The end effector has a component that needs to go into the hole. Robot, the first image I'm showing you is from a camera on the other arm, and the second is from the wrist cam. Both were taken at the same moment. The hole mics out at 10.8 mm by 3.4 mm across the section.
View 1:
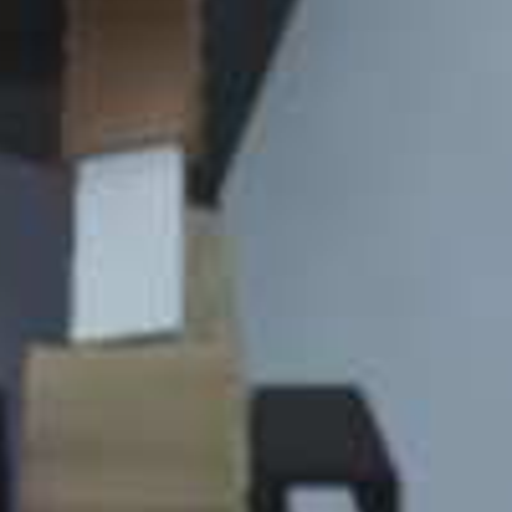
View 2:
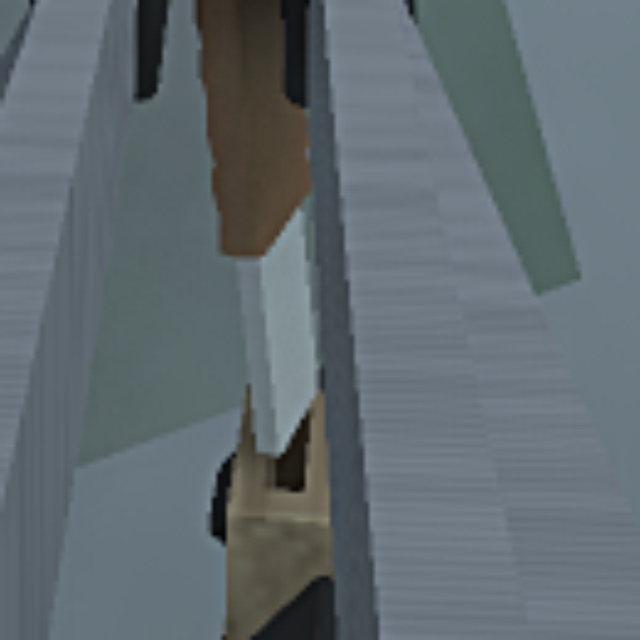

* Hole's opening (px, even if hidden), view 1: (128, 368)
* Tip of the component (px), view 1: (128, 341)
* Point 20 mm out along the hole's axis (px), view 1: (130, 165)
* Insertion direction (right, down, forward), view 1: [-0.02, 0.85, -0.52]
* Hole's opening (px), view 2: (288, 447)
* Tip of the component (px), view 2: (288, 420)
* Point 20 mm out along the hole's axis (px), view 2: (289, 236)
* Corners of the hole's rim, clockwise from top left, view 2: (275, 404), (312, 408), (303, 492), (263, 488)
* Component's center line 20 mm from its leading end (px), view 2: (267, 208)
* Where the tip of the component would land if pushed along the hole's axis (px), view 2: (288, 447)
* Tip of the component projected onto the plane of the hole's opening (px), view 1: (128, 368)
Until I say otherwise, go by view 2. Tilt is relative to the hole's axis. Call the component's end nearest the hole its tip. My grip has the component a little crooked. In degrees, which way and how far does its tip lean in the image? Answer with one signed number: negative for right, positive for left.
-6°
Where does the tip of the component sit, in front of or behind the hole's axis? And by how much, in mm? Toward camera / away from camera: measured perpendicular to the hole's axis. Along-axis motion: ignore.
0.0 mm
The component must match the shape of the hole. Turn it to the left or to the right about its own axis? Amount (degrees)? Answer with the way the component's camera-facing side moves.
17° right
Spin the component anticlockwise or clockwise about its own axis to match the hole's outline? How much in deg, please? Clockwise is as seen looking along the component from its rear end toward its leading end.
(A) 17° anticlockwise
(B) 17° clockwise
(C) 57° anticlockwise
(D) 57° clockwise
A
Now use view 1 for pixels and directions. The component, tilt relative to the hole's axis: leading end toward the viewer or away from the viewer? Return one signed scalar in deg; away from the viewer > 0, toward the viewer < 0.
-6
